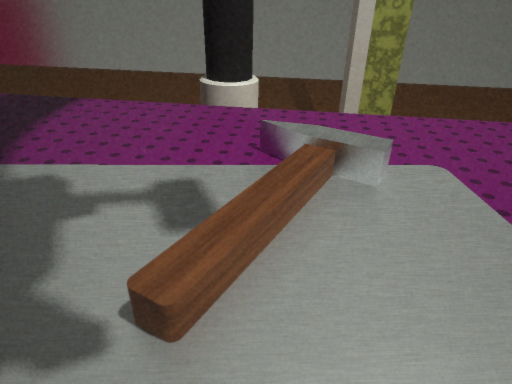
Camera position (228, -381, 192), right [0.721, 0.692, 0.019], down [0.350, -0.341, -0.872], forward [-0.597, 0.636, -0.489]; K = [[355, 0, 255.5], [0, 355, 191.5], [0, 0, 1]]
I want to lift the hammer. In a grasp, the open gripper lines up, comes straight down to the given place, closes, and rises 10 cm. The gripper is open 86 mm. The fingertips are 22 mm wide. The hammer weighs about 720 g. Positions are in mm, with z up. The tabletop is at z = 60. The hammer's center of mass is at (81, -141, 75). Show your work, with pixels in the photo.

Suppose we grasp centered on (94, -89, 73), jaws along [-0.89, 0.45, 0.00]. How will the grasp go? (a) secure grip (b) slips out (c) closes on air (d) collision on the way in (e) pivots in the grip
Open fingertips: (343, 129) and (400, 164)
Their height above the table: 13 mm
Way in: clear.
The fingers overlap it by 17 mm from their tips.
They meet a corner or a slope.
That's too steep for friction to hold.
Answer: b
